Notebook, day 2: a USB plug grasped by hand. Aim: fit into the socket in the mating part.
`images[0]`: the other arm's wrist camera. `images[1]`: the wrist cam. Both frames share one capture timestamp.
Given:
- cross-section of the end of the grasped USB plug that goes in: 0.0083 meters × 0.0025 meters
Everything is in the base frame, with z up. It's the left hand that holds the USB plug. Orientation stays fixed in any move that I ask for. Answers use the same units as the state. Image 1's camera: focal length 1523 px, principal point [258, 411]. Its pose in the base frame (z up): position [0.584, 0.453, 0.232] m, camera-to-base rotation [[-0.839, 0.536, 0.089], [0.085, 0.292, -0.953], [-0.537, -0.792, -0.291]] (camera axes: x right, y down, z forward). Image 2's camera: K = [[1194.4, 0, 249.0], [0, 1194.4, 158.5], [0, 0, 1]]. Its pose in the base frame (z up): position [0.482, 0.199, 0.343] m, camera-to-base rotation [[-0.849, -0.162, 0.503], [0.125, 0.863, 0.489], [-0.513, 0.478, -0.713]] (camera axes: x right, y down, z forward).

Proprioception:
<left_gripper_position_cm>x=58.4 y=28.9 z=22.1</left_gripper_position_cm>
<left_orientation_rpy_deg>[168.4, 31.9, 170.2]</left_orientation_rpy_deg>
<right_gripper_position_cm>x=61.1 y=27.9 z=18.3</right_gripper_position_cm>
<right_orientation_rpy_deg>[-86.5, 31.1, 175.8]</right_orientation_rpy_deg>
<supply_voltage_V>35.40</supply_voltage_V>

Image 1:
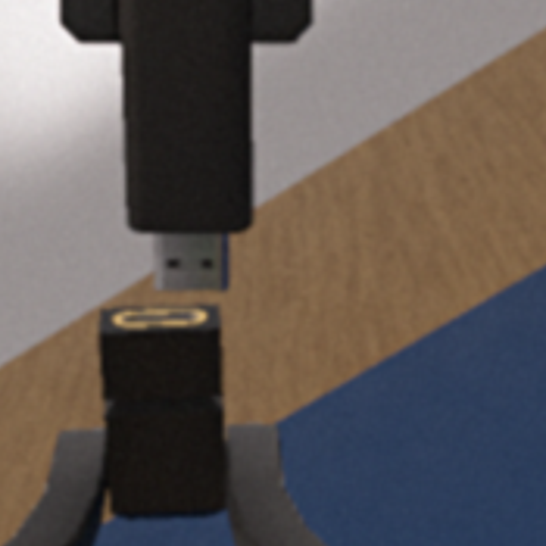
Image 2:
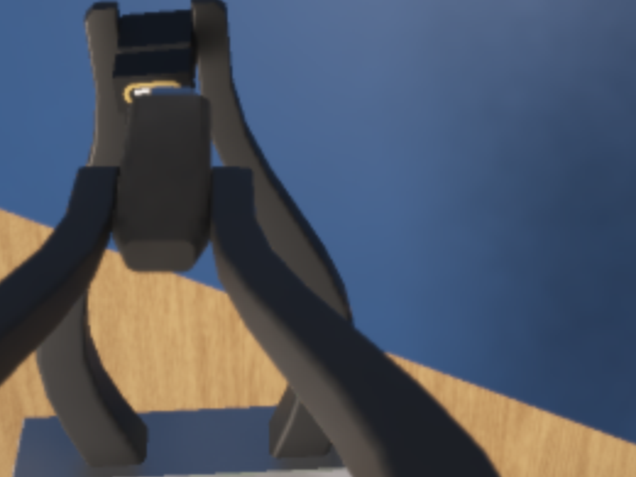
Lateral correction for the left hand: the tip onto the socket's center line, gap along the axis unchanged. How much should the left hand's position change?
x=0.3 y=0.1 z=0.2

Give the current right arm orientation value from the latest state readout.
[-86.5, 31.1, 175.8]
